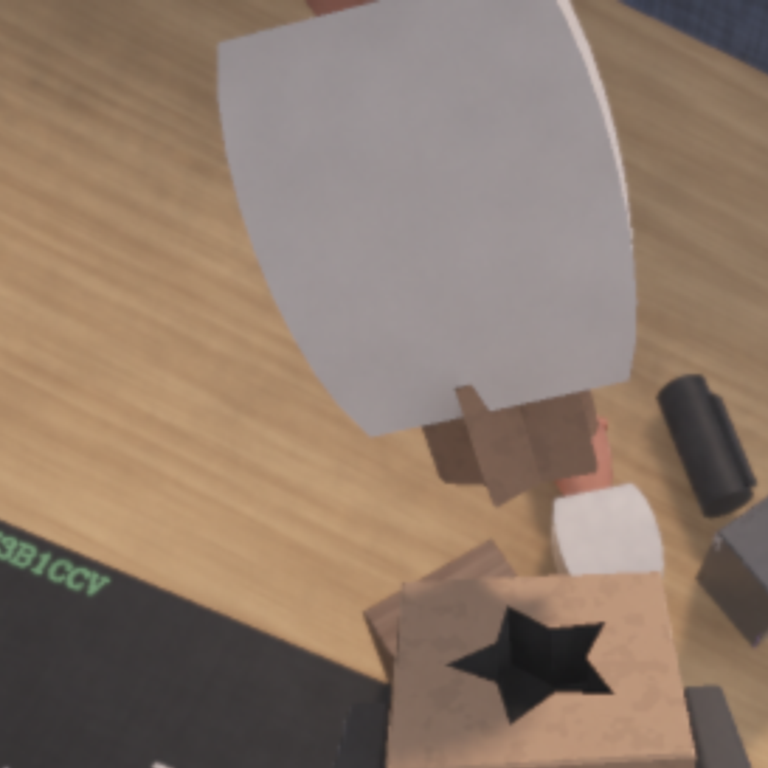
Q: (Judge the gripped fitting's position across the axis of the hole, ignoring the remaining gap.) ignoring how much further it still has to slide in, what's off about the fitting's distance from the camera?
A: it's too far

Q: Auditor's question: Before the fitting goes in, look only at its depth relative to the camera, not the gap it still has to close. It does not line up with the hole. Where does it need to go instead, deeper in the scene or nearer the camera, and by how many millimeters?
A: Nearer the camera, 12.5 mm

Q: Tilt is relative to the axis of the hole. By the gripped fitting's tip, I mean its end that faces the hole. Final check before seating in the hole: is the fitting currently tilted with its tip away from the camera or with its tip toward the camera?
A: It is tilted with its tip 10.2° toward the camera.

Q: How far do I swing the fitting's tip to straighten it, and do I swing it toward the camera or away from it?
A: 10.2°, away from the camera

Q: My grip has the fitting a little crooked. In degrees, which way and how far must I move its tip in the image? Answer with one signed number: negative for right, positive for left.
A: 13.0°

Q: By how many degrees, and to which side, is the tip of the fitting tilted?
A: 13.0° to the right

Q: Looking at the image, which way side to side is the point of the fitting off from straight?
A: Right

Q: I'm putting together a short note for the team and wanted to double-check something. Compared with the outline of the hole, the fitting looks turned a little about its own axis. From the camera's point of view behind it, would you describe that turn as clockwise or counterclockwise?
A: Clockwise

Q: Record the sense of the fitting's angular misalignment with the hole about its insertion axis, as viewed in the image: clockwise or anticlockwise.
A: clockwise

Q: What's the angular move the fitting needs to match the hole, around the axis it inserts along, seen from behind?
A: 3.7 degrees counterclockwise
